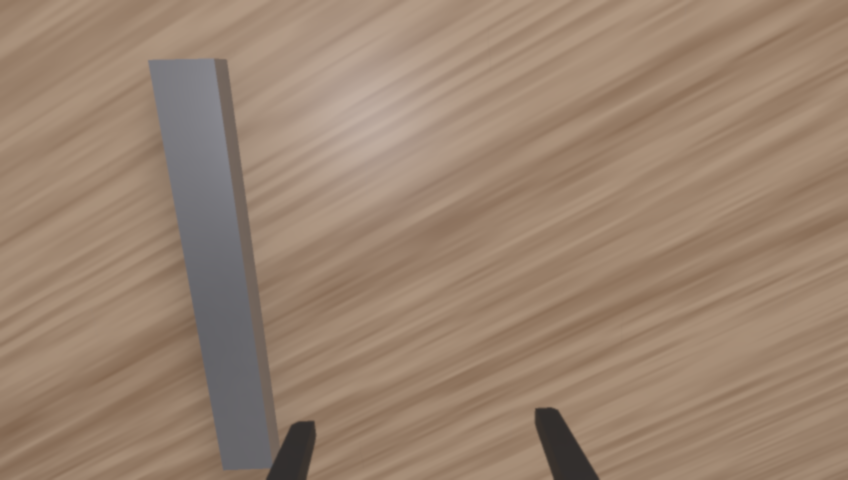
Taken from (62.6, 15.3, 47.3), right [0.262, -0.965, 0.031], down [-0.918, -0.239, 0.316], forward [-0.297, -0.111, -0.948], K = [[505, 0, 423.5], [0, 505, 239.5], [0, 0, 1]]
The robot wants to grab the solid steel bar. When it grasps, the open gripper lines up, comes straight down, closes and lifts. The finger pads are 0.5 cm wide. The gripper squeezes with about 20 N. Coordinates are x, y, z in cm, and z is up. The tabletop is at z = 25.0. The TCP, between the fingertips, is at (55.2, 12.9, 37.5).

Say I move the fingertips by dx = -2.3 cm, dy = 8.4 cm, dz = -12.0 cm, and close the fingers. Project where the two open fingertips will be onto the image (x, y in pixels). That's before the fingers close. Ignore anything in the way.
(166, 253) and (279, 248)

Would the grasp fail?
No.

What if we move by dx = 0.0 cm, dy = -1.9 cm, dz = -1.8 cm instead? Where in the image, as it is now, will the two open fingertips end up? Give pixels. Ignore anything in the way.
(394, 398) and (583, 387)

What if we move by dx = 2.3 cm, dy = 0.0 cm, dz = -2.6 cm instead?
(349, 292) and (539, 282)
